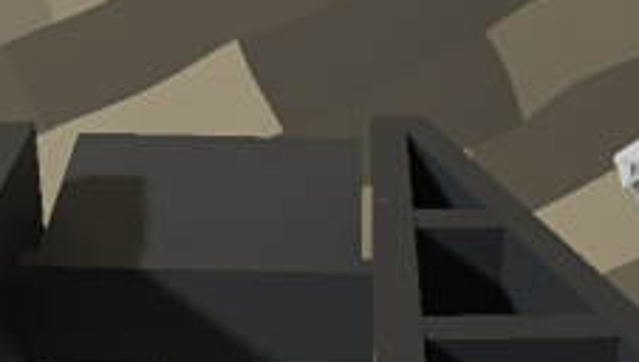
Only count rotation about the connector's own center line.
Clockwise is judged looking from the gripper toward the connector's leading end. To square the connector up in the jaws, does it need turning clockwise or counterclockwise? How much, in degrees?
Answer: 2° counterclockwise
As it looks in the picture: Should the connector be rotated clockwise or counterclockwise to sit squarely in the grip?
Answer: Counterclockwise
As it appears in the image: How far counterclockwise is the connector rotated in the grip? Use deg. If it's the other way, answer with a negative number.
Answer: -2
